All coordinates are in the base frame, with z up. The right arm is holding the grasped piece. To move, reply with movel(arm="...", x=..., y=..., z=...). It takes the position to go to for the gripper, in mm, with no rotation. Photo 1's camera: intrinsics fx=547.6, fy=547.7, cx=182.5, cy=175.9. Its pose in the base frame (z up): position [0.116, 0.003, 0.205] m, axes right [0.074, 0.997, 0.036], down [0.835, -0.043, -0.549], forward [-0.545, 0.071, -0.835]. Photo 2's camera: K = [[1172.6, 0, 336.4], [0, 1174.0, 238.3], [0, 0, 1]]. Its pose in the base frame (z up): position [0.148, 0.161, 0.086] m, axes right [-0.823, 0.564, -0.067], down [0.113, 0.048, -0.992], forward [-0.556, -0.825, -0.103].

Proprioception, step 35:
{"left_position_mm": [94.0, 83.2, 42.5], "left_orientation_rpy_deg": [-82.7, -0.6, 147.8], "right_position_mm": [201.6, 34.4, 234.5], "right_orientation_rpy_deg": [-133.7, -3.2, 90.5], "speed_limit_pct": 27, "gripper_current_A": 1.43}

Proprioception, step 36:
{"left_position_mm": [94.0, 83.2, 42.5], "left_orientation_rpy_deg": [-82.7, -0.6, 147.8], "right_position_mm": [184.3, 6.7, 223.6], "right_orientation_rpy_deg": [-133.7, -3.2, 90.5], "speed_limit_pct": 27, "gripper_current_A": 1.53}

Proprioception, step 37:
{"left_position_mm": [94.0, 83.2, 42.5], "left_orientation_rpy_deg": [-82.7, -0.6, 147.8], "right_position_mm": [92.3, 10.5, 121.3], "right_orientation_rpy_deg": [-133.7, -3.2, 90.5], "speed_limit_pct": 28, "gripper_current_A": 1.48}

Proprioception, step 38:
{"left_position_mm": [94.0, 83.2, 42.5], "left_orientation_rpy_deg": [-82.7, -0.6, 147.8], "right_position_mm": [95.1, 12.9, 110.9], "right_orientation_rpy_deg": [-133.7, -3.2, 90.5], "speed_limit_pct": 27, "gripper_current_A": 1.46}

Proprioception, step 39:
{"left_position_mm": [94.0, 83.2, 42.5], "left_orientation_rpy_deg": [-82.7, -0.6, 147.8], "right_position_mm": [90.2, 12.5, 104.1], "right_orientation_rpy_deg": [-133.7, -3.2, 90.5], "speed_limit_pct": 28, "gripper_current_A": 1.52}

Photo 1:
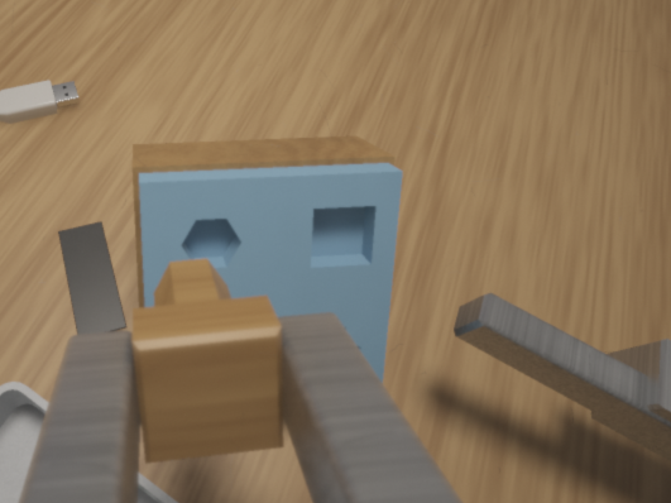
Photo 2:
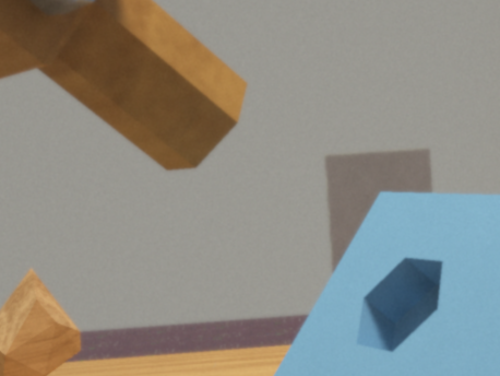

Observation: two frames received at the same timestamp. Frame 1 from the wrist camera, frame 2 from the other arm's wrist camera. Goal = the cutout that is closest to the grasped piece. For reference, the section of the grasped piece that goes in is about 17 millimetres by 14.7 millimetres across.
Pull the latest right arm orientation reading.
[-133.7, -3.2, 90.5]

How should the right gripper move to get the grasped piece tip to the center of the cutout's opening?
movel(arm="right", x=65.4, y=22.1, z=76.1)

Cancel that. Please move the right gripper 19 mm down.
movel(arm="right", x=90.2, y=12.5, z=85.1)
